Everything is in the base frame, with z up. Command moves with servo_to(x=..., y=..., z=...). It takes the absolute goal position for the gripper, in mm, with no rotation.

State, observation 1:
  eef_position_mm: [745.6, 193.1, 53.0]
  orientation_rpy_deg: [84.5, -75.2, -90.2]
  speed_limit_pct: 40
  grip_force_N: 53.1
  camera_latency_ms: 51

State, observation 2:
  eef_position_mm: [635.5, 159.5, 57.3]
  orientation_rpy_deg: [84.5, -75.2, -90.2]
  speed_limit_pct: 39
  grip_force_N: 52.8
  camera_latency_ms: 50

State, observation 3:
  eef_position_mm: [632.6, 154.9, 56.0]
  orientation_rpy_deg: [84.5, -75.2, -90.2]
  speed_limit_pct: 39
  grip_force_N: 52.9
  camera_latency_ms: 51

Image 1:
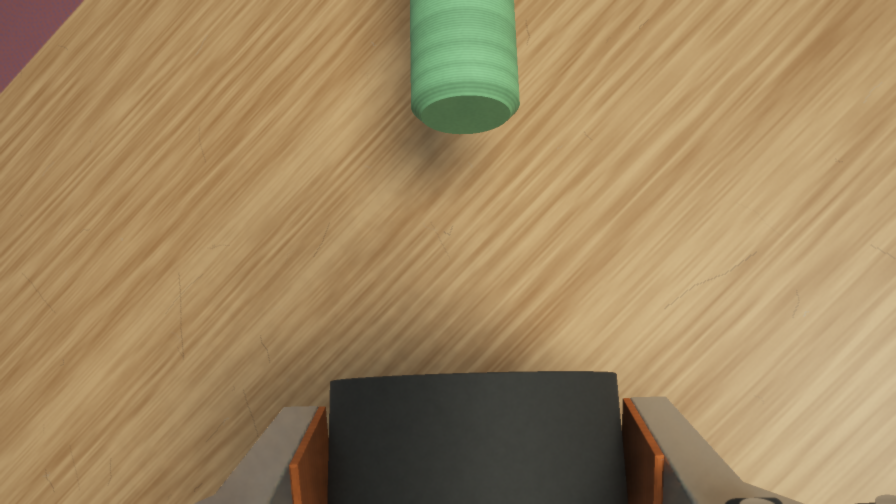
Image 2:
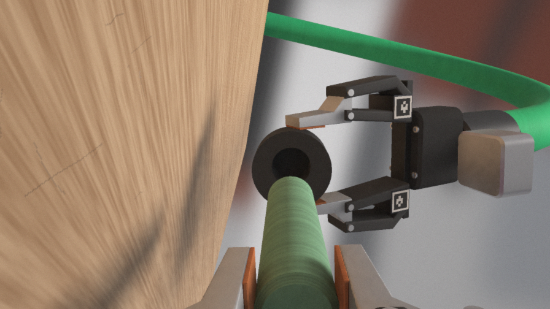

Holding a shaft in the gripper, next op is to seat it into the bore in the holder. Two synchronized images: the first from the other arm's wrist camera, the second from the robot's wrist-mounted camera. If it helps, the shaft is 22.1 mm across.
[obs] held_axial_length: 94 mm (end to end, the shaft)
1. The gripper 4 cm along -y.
servo_to(x=632.6, y=114.9, z=56.0)
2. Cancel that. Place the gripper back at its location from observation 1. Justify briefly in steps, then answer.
Now at [632.6, 154.9, 56.0]
Move by [113.0, 38.2, -3.0]
x: 632.6 + 113.0 = 745.6
y: 154.9 + 38.2 = 193.1
z: 56.0 - 3.0 = 53.0
Answer: servo_to(x=745.6, y=193.1, z=53.0)
